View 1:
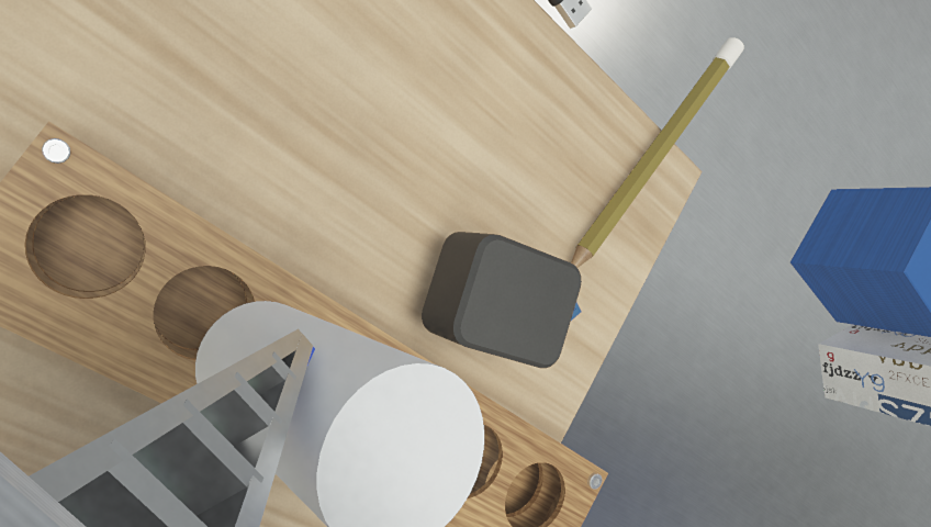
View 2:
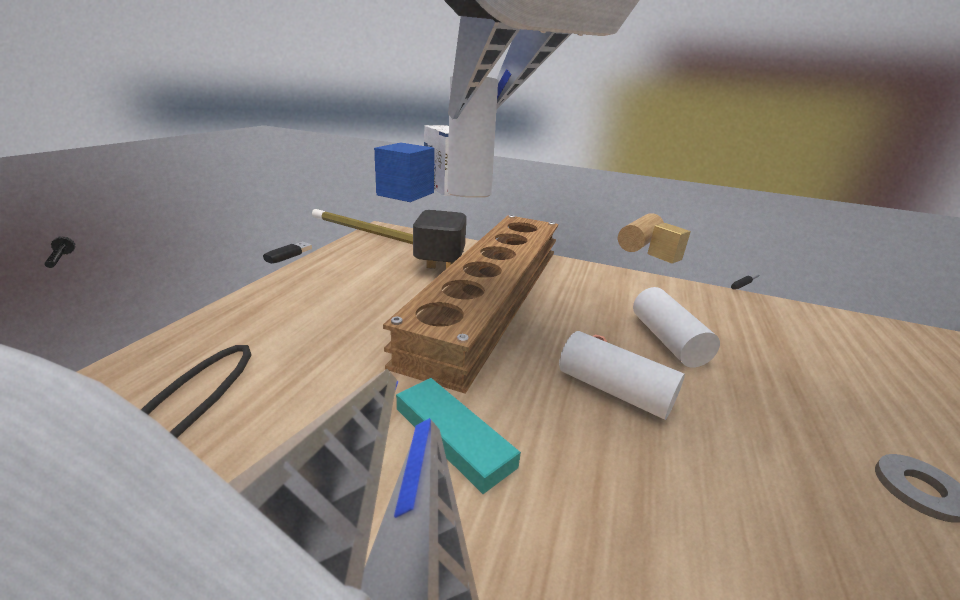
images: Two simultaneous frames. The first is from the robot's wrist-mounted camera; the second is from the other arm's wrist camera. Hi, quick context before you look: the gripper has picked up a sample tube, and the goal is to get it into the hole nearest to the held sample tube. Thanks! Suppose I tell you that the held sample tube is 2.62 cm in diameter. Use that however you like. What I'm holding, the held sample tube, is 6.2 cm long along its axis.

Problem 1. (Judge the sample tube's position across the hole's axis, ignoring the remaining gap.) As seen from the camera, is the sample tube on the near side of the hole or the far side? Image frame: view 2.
far
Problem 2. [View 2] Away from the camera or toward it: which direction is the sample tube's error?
Away from the camera.
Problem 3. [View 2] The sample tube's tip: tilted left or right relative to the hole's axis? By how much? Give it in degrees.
1 degree right
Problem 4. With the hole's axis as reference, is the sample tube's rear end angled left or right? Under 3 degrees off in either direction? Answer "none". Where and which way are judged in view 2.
none
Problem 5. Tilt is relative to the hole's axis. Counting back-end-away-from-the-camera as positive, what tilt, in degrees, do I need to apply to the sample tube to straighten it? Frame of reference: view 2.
-8 degrees
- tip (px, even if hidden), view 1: (258, 361)
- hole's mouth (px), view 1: (206, 313)
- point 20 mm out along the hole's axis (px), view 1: (214, 324)
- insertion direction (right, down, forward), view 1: [-0.47, -0.08, 0.88]
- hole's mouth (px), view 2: (463, 289)
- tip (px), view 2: (469, 194)
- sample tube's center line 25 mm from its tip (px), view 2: (471, 150)
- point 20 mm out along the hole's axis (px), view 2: (464, 260)
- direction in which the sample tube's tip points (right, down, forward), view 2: [-0.05, 0.94, 0.34]
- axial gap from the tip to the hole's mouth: 60 mm
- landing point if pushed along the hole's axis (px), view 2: (464, 286)
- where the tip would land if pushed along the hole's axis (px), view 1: (220, 317)
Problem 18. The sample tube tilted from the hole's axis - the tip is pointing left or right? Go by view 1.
left
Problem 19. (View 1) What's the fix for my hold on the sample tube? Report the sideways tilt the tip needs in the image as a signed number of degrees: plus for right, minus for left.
8°
